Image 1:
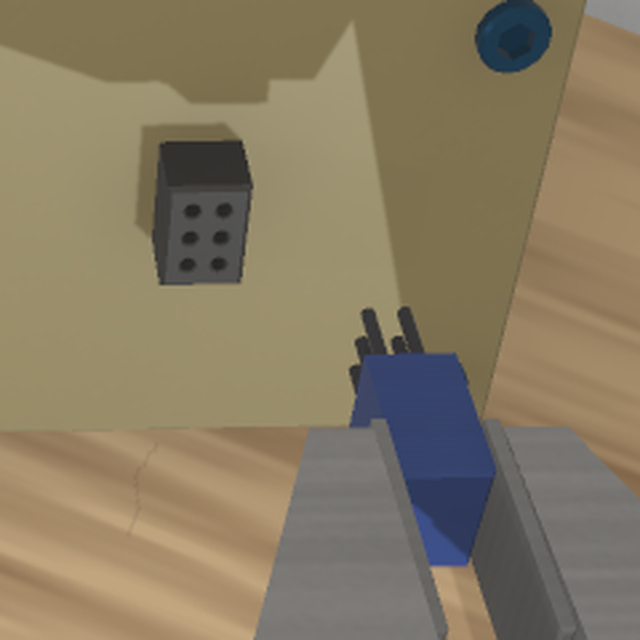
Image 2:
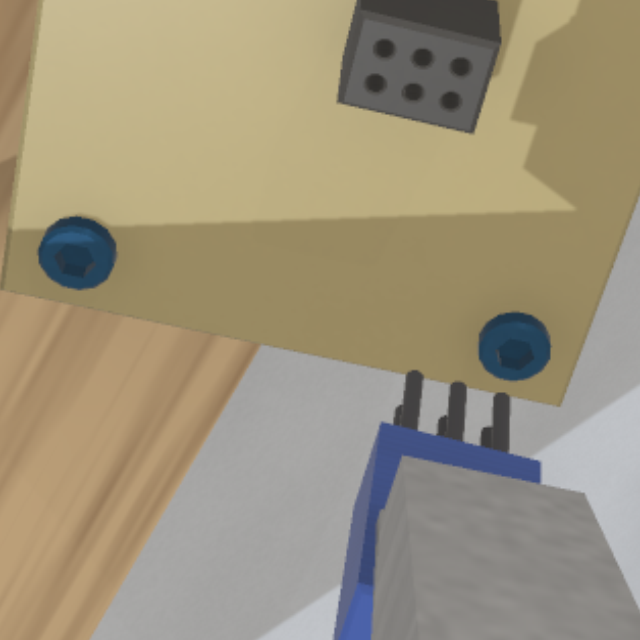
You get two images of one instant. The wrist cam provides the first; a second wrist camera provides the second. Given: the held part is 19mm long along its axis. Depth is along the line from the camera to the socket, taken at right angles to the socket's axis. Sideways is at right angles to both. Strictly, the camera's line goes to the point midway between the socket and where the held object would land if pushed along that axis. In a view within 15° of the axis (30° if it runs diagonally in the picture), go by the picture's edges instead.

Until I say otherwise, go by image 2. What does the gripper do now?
Tilt the held part's back end 3 degrees to the right, pivoting on its tip. Move the held part 2.2 mm to the left and 10.4 mm nearer to the camera. Then slide it straight in.
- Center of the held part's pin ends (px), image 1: (379, 341)
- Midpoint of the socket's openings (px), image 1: (205, 238)
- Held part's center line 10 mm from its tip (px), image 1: (408, 434)
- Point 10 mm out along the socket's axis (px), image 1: (220, 308)
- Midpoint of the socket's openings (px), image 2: (418, 75)
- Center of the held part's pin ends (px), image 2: (452, 405)
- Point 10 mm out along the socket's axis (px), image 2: (416, 148)
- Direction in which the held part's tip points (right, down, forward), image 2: [0.06, -0.51, 0.86]
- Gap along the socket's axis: 21.3 mm
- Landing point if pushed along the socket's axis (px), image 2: (449, 214)
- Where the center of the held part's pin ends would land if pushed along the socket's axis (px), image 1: (331, 185)
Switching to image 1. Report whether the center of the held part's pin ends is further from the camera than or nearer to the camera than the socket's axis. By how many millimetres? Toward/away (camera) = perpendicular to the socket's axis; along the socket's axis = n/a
1.4 mm nearer
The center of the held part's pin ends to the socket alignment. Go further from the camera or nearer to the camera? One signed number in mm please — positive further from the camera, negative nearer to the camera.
1.4
